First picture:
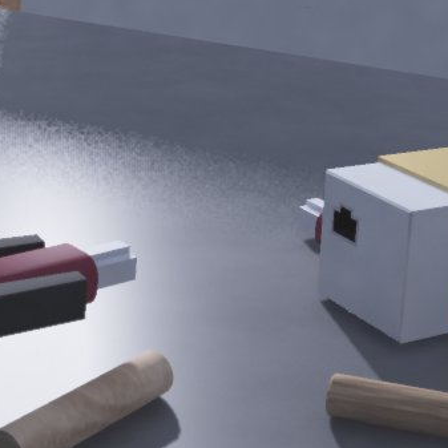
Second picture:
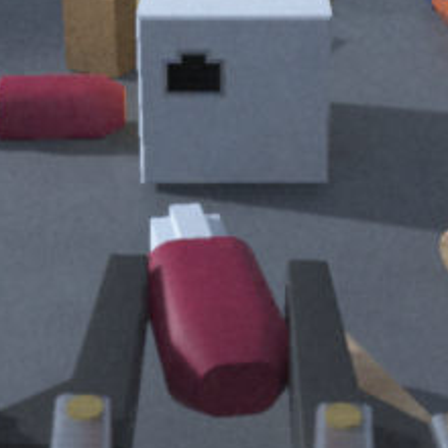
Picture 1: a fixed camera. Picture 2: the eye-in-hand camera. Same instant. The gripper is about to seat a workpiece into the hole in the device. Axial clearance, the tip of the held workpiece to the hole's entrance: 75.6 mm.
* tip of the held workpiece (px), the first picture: (124, 261)
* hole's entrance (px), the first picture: (344, 226)
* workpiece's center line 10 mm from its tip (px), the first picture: (94, 268)
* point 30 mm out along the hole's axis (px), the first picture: (262, 239)
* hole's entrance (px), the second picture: (193, 77)
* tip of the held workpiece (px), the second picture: (184, 232)
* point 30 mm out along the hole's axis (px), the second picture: (189, 130)
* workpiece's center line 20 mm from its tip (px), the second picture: (204, 290)
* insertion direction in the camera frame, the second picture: [0.02, -0.38, 0.93]
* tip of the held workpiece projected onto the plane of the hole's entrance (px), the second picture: (197, 76)
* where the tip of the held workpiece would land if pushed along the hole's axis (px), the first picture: (346, 225)

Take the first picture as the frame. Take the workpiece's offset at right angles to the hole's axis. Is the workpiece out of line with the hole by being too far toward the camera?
Yes

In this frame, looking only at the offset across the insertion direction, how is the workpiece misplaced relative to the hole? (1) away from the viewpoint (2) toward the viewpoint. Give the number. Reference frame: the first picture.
2

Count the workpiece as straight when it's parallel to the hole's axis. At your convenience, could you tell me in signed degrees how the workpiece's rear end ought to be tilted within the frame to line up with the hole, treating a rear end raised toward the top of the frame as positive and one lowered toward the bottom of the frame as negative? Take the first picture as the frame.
+4°

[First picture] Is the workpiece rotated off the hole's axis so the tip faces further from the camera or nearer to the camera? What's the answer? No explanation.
further

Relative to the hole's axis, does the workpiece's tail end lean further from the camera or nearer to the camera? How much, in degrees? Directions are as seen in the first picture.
11° nearer

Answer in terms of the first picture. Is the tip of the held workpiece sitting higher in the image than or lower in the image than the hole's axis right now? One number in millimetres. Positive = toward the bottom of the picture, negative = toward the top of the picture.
-0.1

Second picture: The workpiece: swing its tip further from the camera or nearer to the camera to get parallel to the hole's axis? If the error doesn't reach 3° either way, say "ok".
ok

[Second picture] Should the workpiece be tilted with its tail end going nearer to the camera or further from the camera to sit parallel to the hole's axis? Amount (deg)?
1° further

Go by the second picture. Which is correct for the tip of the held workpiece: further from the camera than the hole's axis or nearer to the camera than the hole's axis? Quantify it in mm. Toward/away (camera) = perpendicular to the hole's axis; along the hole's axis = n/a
0.5 mm nearer
